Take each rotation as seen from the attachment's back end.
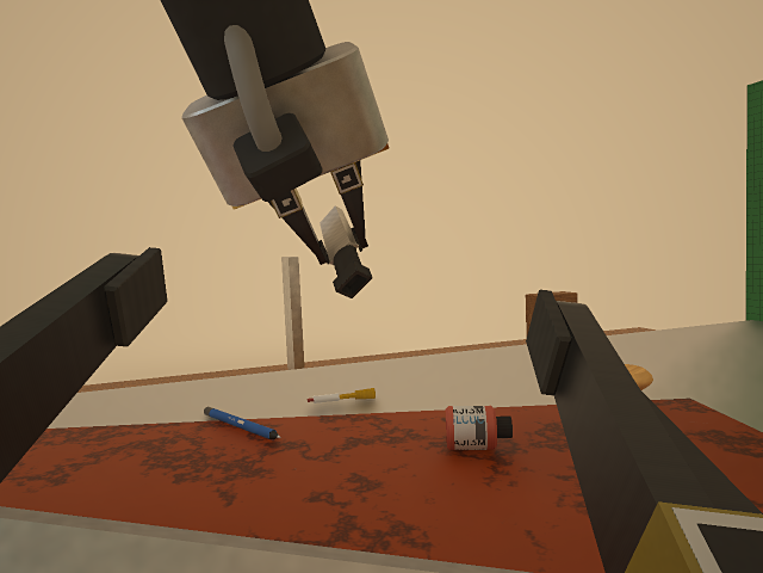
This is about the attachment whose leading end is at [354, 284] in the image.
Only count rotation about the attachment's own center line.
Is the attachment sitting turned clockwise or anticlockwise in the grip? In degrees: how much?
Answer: 32° clockwise

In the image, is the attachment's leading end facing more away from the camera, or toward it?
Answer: toward
